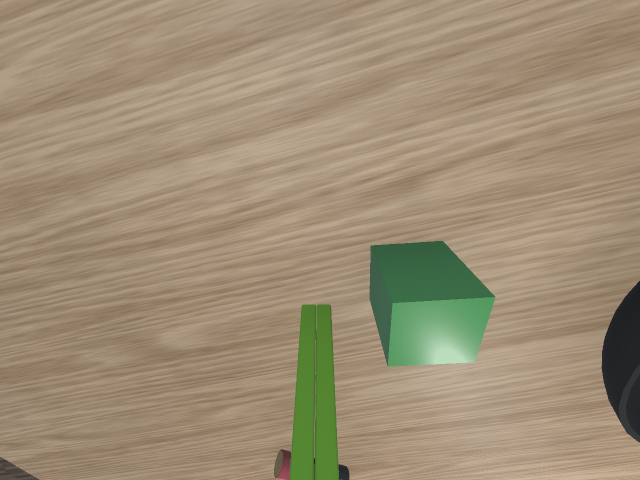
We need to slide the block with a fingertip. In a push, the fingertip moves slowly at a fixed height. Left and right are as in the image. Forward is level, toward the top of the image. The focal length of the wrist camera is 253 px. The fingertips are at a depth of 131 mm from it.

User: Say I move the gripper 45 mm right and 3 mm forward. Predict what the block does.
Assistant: It slides, and turns counterclockwise by about 30° (seen from above).

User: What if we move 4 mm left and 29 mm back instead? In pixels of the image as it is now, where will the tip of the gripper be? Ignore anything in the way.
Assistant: [309, 352]
